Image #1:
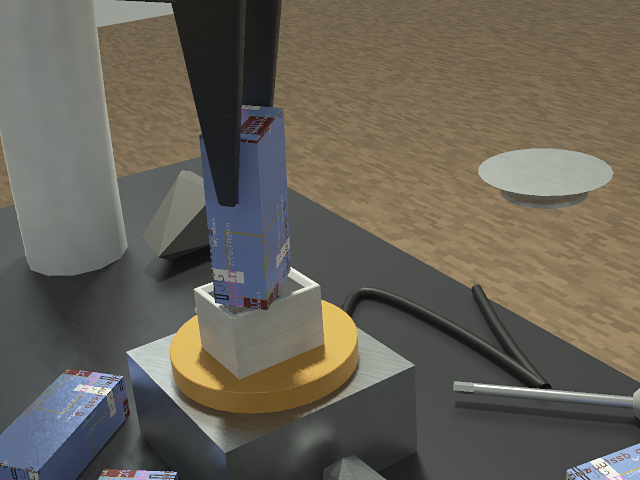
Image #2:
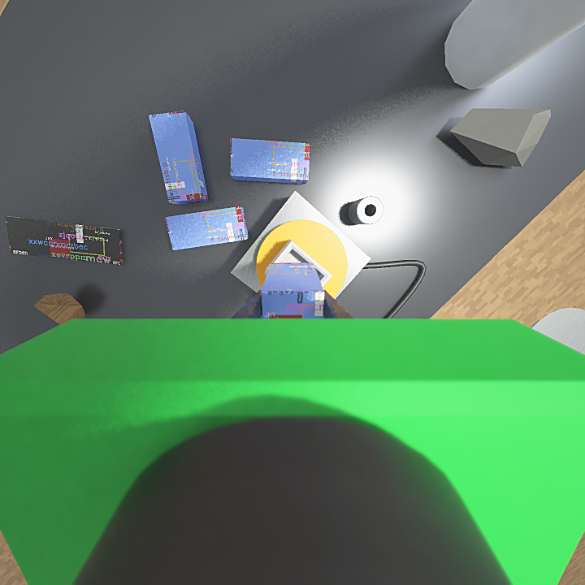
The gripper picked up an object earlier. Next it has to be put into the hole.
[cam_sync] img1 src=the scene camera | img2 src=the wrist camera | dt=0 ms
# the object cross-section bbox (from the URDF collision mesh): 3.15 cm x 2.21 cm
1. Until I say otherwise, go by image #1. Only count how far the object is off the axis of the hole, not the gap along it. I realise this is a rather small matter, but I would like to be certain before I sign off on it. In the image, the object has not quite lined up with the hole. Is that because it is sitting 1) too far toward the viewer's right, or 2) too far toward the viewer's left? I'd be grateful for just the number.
2
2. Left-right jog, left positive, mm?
-1.0 mm
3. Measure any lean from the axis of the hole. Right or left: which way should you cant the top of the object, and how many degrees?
Left, 2 degrees
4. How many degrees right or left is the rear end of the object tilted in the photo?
2° right.
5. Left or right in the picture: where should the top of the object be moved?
Left
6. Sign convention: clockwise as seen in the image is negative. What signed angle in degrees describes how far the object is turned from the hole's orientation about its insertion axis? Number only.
40
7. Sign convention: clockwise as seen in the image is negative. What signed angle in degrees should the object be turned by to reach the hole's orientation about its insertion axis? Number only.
-40
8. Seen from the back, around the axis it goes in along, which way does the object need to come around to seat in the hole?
Clockwise
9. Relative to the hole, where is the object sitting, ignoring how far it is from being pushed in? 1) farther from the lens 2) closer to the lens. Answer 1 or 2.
2
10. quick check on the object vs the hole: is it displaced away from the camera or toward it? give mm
toward the camera, 5.2 mm
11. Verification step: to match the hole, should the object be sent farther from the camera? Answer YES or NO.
YES
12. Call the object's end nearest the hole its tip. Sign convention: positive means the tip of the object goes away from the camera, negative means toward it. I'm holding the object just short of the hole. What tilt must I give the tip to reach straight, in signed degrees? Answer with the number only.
-4
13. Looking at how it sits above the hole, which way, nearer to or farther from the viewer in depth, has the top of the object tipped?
Toward the viewer
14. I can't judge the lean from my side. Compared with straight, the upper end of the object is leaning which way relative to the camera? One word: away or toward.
toward
